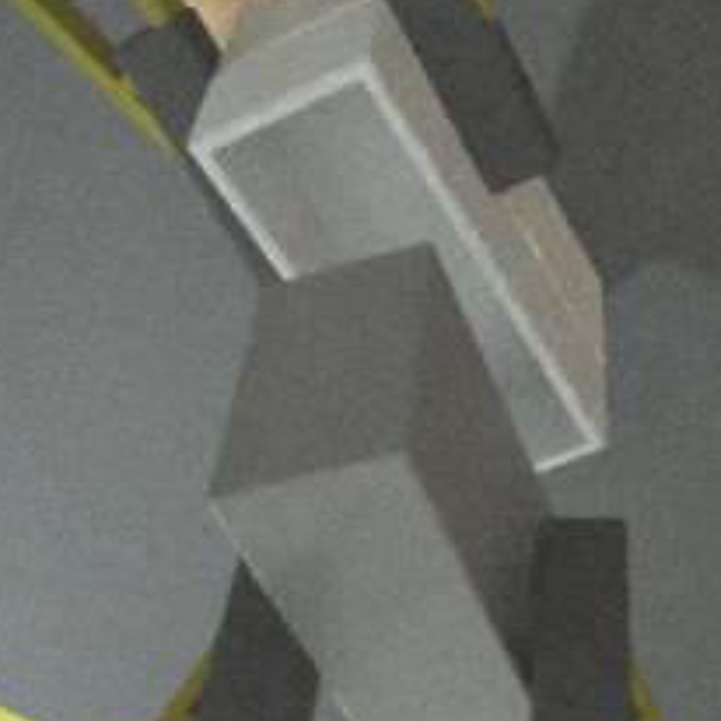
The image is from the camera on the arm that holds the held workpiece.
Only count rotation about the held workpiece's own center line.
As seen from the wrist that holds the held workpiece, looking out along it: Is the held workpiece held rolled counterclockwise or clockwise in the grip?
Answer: Counterclockwise

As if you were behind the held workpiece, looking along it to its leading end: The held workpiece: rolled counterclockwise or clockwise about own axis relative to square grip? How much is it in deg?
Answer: Counterclockwise, 18 deg

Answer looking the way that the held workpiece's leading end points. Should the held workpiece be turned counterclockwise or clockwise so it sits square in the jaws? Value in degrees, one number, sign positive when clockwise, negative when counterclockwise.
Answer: 18

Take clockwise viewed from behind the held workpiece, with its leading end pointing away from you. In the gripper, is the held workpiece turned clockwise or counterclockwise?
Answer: Counterclockwise
